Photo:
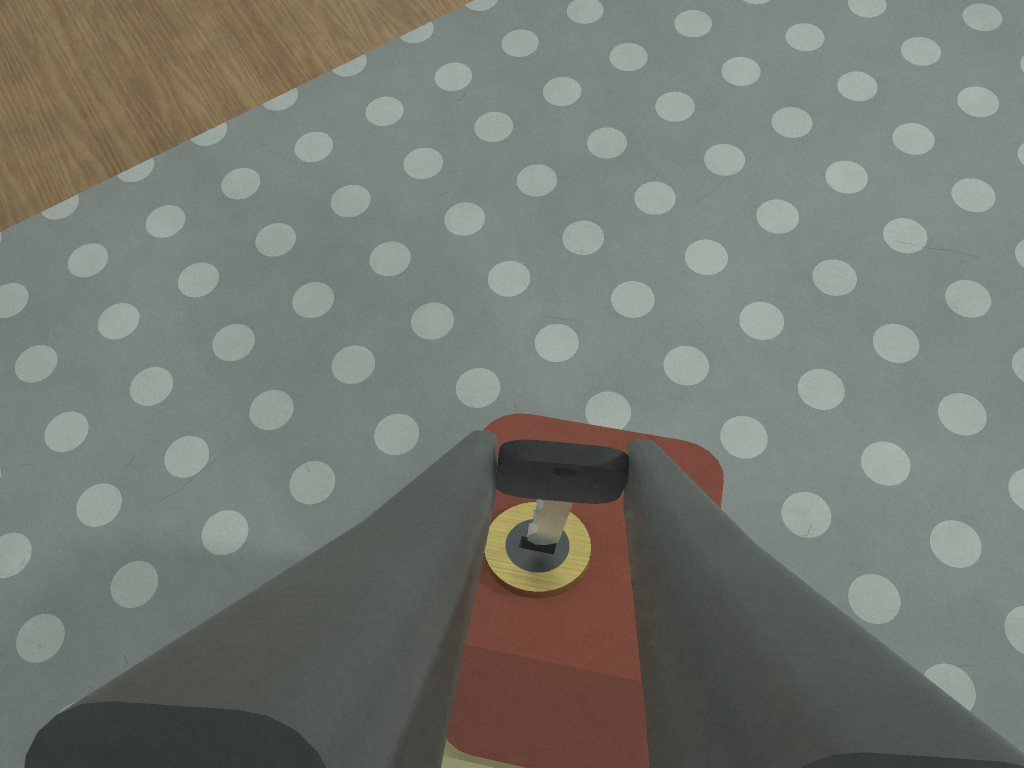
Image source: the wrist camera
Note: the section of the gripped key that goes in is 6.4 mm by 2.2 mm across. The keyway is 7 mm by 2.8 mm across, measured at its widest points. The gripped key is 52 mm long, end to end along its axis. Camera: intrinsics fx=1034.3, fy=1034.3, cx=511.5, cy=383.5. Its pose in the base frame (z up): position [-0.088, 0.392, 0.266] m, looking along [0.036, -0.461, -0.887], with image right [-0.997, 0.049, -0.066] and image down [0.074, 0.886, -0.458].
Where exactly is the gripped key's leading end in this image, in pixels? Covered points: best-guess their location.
[540, 539]
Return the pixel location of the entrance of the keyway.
[537, 545]
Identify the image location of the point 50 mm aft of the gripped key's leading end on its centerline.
[565, 456]
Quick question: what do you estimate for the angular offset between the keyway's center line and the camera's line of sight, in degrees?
34°
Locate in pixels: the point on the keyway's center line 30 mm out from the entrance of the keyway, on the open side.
[540, 445]
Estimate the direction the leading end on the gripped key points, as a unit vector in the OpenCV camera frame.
[-0.05, 0.38, 0.93]
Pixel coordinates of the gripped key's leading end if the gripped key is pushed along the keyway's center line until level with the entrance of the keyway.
[540, 548]
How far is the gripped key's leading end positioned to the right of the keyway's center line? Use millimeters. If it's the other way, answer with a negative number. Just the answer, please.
1
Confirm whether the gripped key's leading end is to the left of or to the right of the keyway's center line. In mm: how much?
right, 1 mm
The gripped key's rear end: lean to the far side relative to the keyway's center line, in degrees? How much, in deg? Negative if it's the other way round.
-21
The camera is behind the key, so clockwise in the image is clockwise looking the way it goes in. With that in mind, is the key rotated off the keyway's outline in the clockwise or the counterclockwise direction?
It's rotated off in the counterclockwise direction.
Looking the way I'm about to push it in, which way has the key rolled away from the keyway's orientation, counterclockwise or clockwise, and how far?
Counterclockwise, 9°.
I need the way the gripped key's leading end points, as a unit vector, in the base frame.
[0.11, -0.10, -0.99]
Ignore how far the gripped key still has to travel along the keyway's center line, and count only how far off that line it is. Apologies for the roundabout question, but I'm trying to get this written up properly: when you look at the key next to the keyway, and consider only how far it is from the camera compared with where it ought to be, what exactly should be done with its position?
Move it farther from the camera
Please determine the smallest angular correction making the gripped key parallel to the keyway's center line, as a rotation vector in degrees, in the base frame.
[21, 2, 2]
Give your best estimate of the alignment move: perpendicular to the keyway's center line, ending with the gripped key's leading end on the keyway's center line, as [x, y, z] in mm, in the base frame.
[0.5, -0.8, -0.2]
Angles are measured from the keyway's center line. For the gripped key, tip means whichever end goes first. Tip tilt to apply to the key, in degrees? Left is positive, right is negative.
-4°
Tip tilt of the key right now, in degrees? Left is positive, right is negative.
+4°
